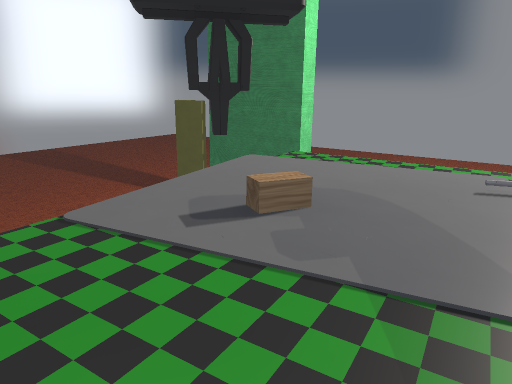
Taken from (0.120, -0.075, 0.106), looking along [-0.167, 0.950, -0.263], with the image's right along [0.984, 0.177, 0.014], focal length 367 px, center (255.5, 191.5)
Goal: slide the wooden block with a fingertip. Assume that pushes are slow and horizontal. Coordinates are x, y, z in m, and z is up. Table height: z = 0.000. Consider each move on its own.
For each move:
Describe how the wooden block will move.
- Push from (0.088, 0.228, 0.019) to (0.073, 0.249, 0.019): It slides, and turns clockwise by about 25° (seen from above).
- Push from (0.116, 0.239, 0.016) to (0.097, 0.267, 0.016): It slides, and turns counterclockwise by about 30° (seen from above).
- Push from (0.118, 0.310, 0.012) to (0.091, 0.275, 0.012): It slides along with almost no turn.
